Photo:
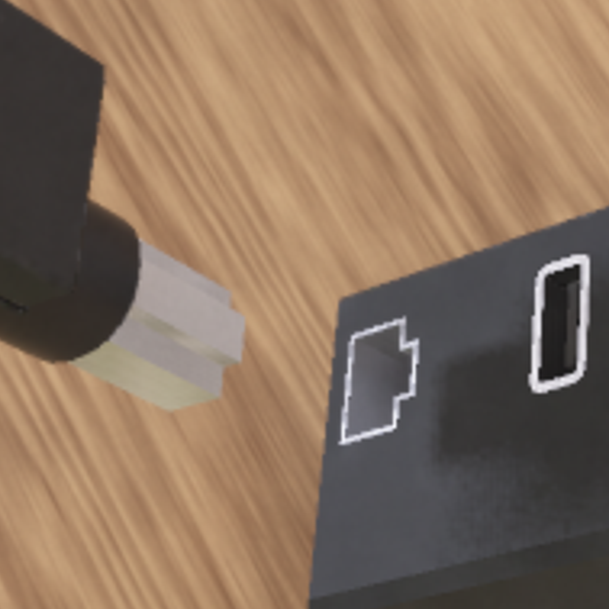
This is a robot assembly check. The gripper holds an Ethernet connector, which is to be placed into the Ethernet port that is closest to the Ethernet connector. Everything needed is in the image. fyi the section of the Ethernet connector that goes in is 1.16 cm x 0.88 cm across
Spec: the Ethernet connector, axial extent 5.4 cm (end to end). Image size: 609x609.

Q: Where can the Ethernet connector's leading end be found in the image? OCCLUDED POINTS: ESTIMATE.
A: (201, 352)
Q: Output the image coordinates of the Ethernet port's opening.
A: (373, 381)
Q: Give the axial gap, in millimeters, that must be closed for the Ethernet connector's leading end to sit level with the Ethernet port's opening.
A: 21.5 mm
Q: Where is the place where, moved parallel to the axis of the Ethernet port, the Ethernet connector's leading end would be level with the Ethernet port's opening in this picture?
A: (359, 423)
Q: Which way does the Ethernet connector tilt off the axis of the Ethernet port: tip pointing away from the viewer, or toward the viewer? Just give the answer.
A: Away
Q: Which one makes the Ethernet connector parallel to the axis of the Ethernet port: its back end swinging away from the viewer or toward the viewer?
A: Away
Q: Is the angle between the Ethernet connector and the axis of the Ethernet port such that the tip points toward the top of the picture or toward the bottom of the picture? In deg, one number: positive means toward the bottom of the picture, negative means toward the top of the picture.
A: +3.0
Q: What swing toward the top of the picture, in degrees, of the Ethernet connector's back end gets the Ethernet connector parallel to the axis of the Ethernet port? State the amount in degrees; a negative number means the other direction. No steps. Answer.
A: -3.0
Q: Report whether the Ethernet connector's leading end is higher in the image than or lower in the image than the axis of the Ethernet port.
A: Lower
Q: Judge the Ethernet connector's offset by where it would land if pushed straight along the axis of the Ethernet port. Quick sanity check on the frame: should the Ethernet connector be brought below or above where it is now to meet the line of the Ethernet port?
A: Above
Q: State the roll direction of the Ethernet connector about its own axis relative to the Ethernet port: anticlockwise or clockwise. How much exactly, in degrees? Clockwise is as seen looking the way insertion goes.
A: Anticlockwise, 1.2°
